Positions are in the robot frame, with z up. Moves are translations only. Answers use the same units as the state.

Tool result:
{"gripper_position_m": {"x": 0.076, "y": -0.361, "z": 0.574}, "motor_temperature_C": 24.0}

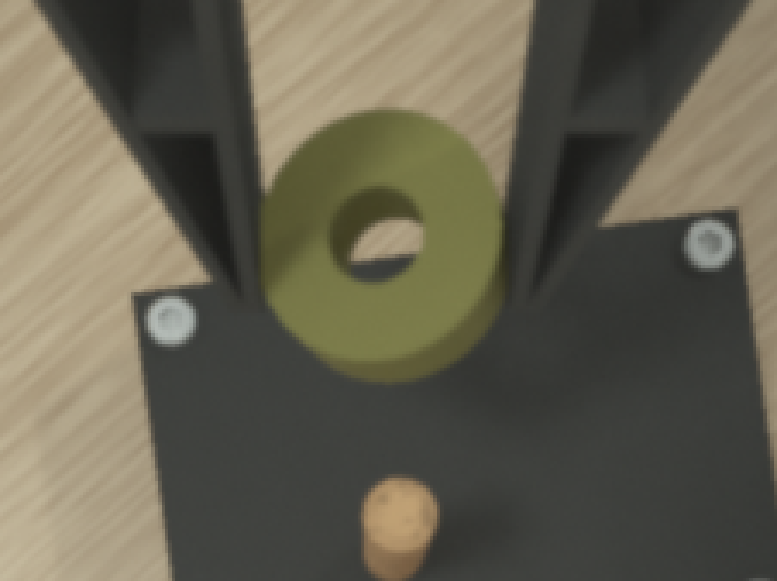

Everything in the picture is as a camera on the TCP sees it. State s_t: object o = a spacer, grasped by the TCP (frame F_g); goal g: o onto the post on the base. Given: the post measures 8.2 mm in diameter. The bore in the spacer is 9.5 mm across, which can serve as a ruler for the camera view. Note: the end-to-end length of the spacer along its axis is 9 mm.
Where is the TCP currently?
{"x": 0.076, "y": -0.361, "z": 0.574}
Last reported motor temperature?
24.0 C
